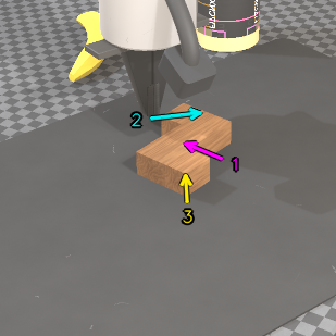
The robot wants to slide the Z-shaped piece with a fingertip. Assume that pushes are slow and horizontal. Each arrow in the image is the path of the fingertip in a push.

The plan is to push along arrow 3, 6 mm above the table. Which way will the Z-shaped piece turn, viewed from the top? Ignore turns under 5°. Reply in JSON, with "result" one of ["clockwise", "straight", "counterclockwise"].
{"result": "straight"}
